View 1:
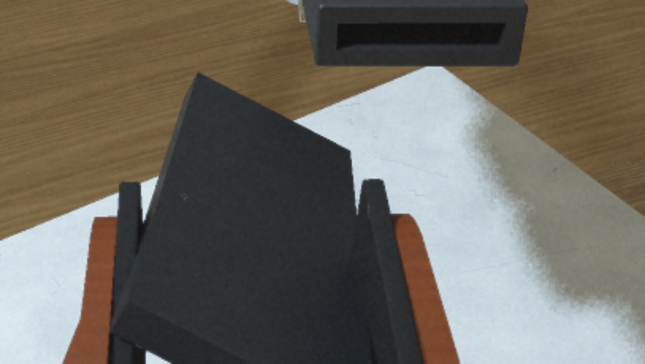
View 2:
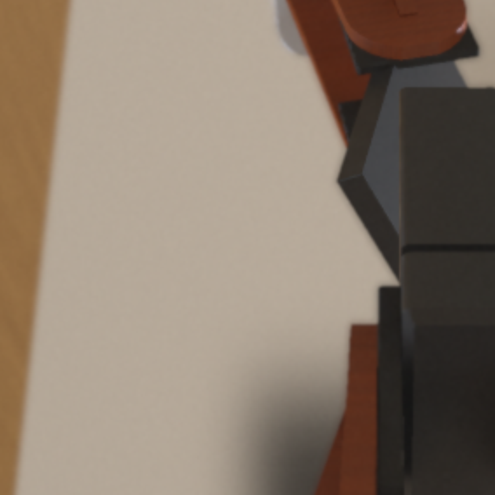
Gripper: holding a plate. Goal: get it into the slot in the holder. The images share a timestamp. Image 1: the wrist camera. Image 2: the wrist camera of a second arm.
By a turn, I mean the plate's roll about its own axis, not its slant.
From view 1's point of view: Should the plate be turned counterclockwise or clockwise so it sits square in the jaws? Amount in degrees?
counterclockwise, 27°
